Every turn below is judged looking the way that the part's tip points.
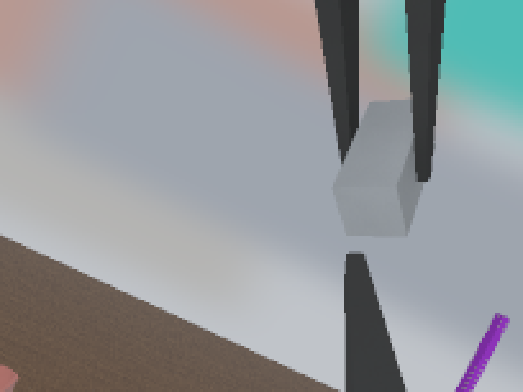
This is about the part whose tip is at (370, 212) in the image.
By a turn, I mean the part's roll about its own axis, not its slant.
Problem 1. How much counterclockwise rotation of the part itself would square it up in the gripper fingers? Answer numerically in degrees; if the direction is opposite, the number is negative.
-5.0
